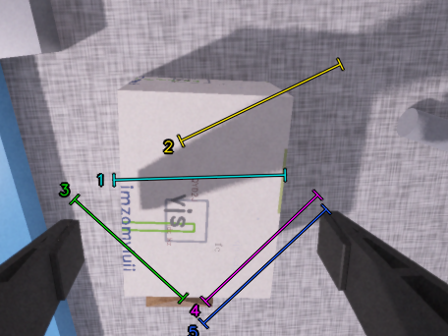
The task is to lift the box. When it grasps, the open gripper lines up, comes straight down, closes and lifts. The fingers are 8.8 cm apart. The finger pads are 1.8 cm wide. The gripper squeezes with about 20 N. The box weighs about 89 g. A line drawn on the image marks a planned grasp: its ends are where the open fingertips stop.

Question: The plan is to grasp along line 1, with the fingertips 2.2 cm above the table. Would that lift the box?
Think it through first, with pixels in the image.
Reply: Open fingertips: [114, 179] and [285, 175]
Way in: clear.
The fingers overlap it by 3.1 cm from their tips.
Width at the pads: 6.9 cm
Once gripped, the pads press on it head-on.
Weight: about 89 g
Center of mass: [200, 181], 0.2 cm horizontally from the middle of where it's gripped
The pads can hold that.
Answer: Yes
